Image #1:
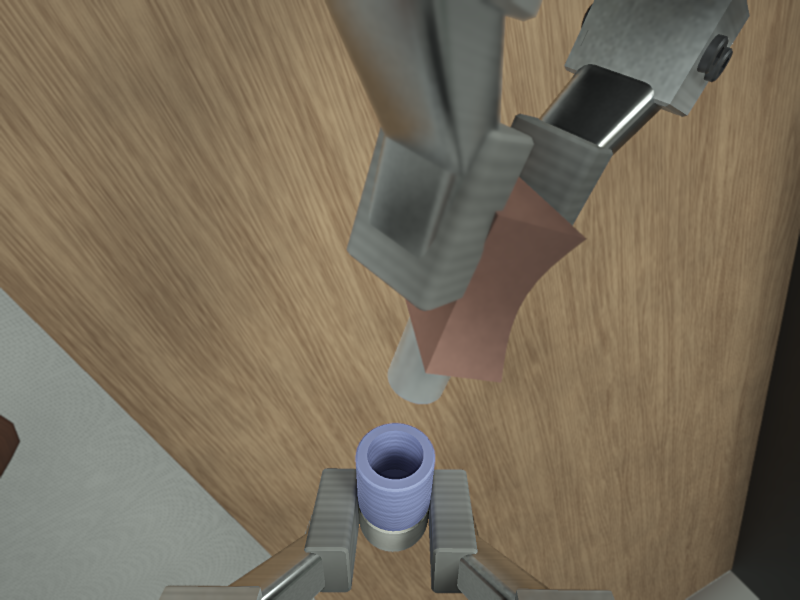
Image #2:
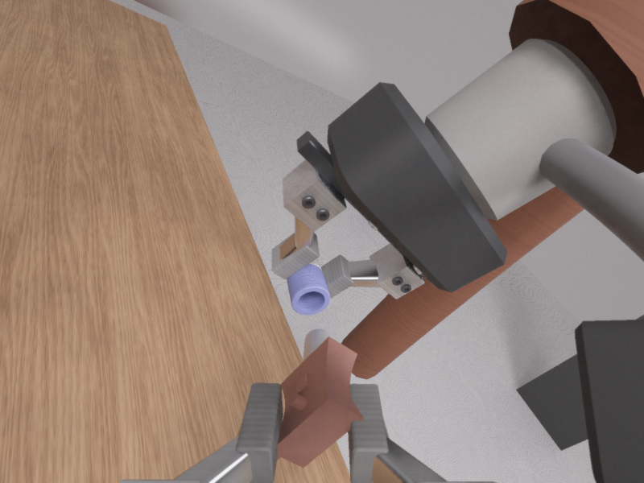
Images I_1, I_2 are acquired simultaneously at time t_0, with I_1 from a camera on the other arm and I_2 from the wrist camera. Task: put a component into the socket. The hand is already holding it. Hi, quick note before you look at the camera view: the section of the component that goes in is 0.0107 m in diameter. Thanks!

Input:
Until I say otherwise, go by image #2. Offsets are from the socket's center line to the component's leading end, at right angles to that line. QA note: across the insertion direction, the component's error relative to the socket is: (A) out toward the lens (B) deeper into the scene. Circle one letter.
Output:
A

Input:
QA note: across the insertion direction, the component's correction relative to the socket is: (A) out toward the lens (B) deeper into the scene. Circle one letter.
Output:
B

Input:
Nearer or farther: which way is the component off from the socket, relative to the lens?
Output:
Nearer

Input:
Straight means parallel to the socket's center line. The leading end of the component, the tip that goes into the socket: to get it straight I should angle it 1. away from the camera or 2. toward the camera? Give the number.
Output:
2

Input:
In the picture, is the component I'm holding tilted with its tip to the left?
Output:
No

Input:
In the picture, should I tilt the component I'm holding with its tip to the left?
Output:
Yes

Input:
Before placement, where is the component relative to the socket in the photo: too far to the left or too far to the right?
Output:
It's too far to the left.
